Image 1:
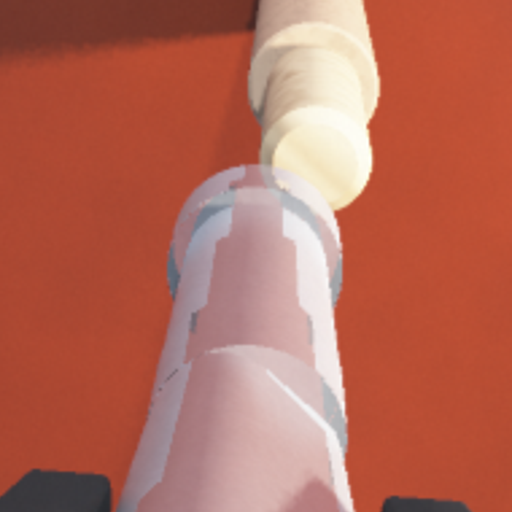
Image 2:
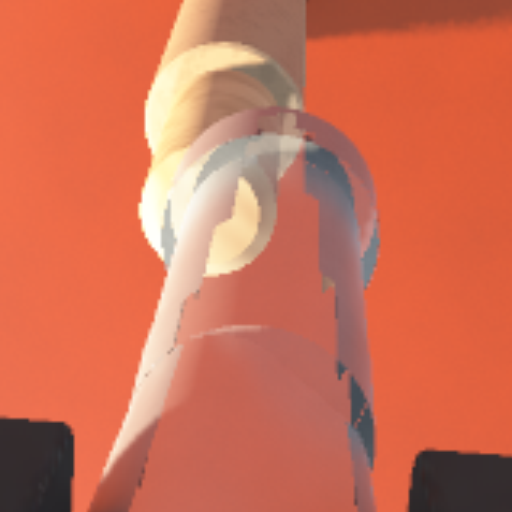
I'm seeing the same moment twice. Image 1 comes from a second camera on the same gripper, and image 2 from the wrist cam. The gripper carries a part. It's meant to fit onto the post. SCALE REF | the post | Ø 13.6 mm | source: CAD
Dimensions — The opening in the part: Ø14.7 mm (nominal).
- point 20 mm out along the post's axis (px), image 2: [196, 277]
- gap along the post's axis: 15 mm
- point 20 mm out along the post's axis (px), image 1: [317, 216]
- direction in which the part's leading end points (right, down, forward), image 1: [0.01, -0.31, 0.95]
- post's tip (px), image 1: [315, 164]
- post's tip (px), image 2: [207, 215]

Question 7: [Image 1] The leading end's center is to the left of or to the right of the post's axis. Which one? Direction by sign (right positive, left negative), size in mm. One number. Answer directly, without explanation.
-7
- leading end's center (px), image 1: [256, 244]
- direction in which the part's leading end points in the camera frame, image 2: [0.03, -0.27, 0.96]
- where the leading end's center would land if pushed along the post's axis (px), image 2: [275, 165]

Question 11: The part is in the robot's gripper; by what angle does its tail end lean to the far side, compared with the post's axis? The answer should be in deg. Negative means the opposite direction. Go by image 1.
-1
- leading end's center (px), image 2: [273, 206]
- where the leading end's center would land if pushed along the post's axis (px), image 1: [259, 205]

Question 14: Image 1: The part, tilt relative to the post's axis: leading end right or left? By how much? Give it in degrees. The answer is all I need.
1 deg left

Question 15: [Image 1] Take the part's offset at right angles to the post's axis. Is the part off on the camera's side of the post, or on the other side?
the other side

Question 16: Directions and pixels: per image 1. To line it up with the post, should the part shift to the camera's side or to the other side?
the camera's side
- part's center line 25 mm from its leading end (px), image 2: [264, 300]

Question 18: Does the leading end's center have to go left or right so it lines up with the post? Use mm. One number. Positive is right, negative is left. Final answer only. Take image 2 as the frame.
-6
